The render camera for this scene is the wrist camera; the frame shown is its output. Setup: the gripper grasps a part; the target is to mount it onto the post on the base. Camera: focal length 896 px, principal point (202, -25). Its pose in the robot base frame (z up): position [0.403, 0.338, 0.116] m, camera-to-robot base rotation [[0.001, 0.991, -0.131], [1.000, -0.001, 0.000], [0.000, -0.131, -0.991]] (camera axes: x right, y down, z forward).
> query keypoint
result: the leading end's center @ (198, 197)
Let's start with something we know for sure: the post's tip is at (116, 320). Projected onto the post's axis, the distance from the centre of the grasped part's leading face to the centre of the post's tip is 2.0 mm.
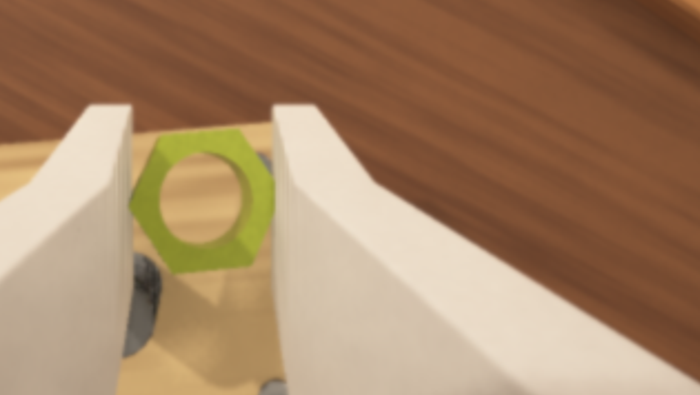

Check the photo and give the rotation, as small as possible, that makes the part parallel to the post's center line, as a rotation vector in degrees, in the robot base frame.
[7, 5, 0]
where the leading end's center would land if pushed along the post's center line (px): (198, 195)
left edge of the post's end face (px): (79, 320)

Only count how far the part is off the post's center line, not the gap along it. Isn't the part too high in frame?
Yes
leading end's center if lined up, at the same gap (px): (114, 325)

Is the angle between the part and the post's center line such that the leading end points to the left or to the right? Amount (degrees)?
6.6° left

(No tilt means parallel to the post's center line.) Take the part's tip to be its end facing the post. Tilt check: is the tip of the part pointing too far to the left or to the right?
left

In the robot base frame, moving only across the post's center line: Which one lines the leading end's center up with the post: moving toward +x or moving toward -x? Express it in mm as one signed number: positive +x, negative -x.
12

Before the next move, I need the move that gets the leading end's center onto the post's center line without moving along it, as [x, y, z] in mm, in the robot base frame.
[12.5, -8.4, 0.0]
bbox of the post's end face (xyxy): [79, 281, 154, 359]
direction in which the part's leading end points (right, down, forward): [-0.12, 0.21, 0.97]

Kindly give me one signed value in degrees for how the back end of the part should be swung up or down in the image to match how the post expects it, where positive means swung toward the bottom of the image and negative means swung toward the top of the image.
+4.6°

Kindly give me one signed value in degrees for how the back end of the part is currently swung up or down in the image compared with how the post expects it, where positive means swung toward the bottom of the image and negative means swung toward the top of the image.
-4.6°
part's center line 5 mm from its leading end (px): (204, 199)
